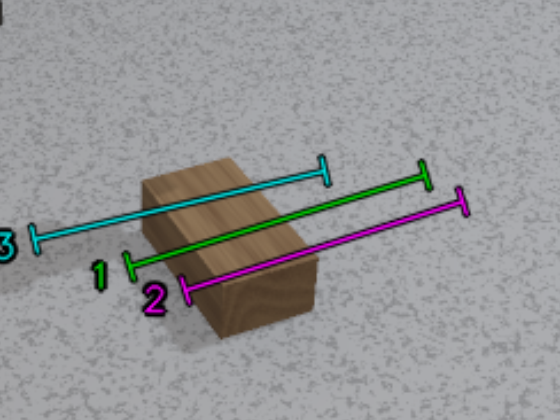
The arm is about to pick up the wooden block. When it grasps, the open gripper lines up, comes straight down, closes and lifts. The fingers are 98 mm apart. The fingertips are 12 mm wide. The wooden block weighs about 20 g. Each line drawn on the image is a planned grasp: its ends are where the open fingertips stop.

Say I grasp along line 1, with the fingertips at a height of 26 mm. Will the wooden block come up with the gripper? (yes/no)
no
